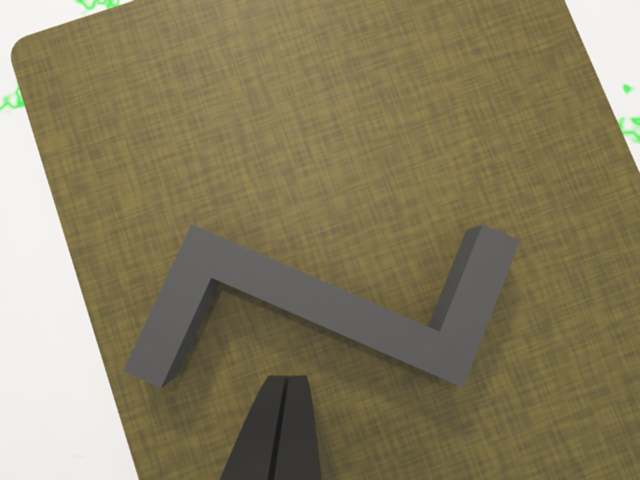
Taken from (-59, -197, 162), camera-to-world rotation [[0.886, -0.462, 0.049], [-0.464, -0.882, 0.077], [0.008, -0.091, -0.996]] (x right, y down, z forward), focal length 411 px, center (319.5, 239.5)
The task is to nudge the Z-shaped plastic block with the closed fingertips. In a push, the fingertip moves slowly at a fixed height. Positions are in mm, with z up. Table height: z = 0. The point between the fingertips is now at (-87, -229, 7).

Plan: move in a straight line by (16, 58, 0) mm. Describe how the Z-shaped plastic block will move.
It slides, and turns clockwise by about 20° (seen from above).

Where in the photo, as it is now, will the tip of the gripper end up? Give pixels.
(257, 230)

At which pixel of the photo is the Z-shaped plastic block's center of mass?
(324, 303)

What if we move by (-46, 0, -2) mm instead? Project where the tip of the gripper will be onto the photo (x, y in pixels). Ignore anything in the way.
(177, 448)

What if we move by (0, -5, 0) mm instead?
(294, 401)

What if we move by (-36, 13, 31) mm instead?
(152, 437)

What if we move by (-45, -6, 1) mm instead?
(184, 465)
